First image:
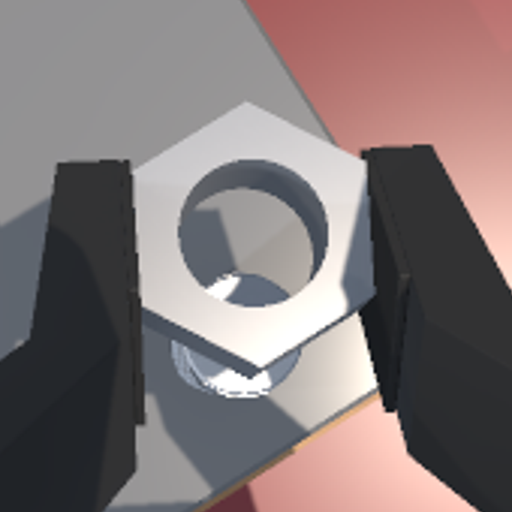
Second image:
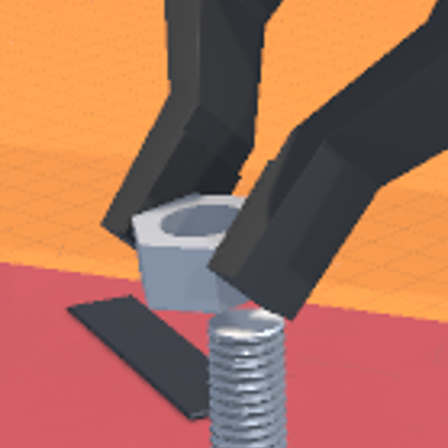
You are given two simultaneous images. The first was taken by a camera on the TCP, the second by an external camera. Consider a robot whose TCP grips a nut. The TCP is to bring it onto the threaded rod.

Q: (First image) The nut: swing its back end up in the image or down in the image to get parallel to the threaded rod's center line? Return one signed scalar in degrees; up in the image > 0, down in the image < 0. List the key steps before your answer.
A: Leading end at [243, 256]
10 mm back along its center line: [253, 233]
If it were straight, that would be at [253, 246]
The difference has a component of 13.1 px up in the image
At about 12.19 px/mm, that's 13.1 / 12.19 = 1.1 mm
Its back end leans asin(1.1 / 10) = 6° that way, so its leading end points down in the image
Final answer: -6

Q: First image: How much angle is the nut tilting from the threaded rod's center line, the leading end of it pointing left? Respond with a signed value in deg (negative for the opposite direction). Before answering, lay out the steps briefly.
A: Leading end at [243, 256]
10 mm back along its center line: [253, 233]
If it were straight, that would be at [253, 246]
The difference has a component of 0.3 px left
At about 12.19 px/mm, that's 0.3 / 12.19 = 0.0 mm
Its back end leans asin(0.0 / 10) = 0° that way
Final answer: 0

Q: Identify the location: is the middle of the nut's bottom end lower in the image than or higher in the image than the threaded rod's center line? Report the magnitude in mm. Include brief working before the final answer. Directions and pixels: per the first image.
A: Leading end at [243, 256], threaded rod at [243, 334]
Gap along the axis ≈ 7.5 mm
Pushed straight on, it lands at [236, 263]
Its miss has a component of 71.2 px up in the image
Scale that way ≈ 10.62 px/mm
Offset = 71.2 / 10.62 = 6.7 mm
Final answer: 6.7 mm higher
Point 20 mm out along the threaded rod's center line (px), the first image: [264, 327]
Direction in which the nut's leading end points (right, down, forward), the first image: [-0.04, 0.14, 0.99]
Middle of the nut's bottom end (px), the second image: [209, 284]
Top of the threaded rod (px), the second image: [245, 321]
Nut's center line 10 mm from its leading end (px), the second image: [202, 221]
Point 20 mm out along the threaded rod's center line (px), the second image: [243, 193]
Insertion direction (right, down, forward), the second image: [0.01, 0.96, 0.29]
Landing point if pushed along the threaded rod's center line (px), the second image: [211, 332]

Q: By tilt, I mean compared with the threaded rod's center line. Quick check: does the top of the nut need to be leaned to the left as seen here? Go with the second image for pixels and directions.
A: No.

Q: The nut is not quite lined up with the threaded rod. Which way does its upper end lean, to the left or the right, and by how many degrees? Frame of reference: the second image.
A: To the left, 5°
